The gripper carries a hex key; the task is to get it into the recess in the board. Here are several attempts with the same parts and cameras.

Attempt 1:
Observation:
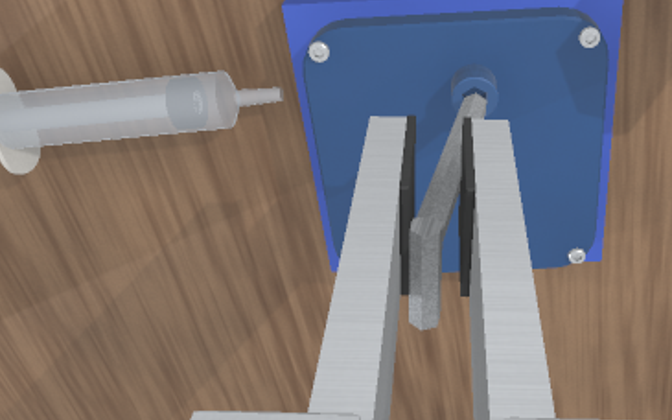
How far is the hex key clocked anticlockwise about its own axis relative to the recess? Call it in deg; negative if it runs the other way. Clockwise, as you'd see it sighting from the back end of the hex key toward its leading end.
-5
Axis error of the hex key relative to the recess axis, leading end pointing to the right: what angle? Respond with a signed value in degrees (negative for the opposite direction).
11
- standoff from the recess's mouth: 2.9 mm

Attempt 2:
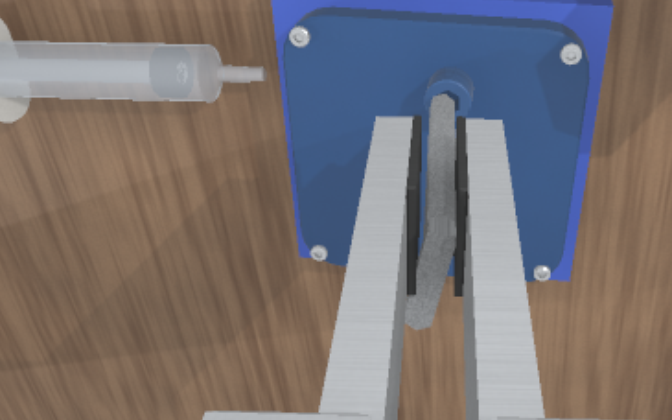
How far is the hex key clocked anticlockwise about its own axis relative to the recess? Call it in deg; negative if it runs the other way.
-12
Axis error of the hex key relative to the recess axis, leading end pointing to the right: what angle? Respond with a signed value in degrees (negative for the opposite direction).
-6
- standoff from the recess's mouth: 0.4 mm

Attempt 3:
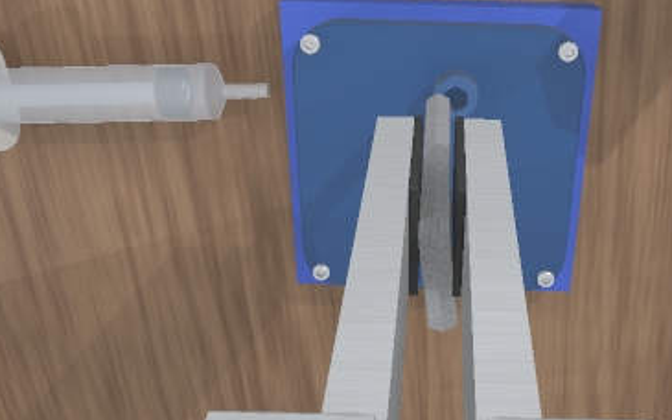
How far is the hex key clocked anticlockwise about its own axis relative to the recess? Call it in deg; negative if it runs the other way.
6
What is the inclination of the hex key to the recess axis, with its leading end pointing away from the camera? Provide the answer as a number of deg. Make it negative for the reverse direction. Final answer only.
-9
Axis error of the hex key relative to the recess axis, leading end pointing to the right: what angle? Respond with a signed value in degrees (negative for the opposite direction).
-1
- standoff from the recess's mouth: 8.5 mm

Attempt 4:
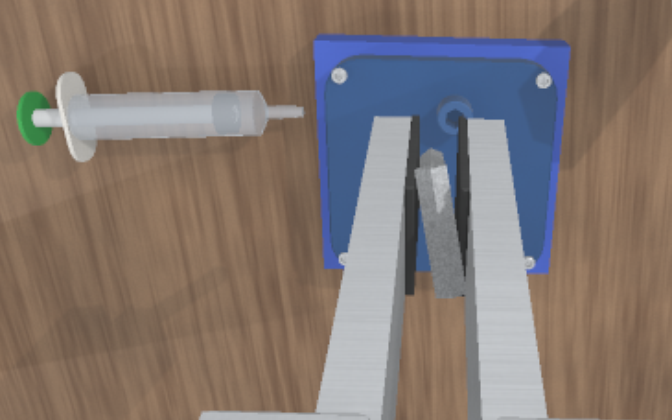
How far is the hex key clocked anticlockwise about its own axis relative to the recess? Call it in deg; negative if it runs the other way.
11
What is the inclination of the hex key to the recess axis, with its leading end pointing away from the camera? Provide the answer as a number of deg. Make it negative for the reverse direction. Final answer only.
16
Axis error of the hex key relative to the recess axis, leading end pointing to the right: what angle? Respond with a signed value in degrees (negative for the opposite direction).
-1
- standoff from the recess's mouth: 54.1 mm

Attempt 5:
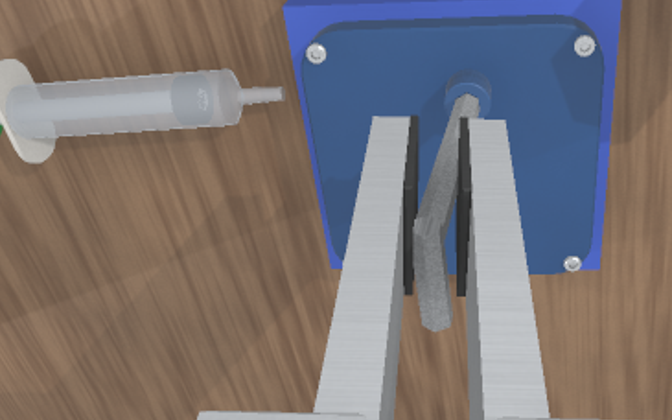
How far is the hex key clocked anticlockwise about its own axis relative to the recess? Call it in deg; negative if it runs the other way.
2
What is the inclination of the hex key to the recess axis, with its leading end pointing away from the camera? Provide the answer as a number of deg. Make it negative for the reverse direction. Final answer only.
-1
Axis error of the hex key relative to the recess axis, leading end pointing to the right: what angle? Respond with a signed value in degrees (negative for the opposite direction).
5
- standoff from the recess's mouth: 2.9 mm

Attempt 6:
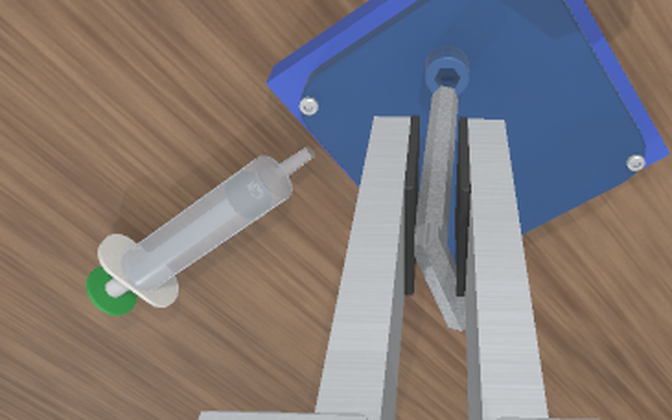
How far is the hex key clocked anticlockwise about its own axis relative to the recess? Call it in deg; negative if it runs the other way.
-15
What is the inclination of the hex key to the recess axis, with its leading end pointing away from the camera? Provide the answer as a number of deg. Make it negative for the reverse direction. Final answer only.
-2
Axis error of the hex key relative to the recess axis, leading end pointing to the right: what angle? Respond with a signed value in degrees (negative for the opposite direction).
4
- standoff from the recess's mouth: 12.2 mm
